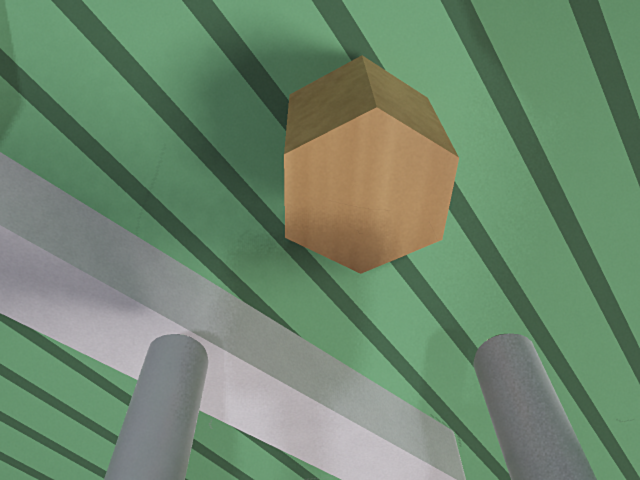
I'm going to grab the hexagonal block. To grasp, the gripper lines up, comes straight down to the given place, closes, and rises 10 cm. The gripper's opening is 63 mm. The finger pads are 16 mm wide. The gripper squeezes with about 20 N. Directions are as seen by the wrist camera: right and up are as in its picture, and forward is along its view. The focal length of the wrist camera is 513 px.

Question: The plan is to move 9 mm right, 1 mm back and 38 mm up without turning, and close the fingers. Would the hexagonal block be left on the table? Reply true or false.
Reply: false

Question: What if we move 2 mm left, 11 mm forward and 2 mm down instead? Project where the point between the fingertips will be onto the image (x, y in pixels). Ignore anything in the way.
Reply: (330, 350)

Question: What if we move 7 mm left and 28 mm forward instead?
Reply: (312, 331)

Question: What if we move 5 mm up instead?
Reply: (341, 332)

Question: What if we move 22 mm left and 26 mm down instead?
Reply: (247, 462)

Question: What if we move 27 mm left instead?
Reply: (229, 352)

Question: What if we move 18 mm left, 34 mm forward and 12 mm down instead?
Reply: (277, 367)

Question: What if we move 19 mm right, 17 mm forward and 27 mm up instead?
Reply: (408, 238)
